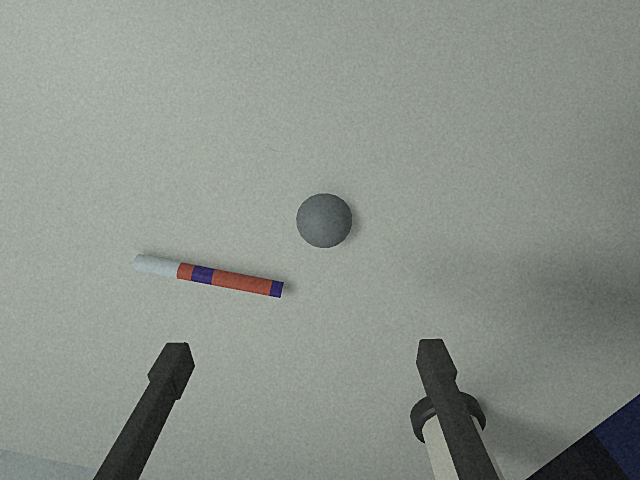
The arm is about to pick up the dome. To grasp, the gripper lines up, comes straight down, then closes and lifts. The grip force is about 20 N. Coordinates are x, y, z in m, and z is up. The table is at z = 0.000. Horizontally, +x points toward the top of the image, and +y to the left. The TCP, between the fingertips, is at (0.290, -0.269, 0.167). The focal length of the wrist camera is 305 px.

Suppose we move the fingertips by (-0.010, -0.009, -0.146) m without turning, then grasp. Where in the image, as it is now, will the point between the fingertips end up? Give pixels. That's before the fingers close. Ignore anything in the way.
(324, 228)

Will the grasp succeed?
No.

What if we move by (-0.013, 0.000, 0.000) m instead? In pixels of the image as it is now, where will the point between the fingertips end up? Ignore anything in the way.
(304, 375)

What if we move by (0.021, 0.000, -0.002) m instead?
(302, 308)

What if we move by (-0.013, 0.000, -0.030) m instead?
(307, 327)
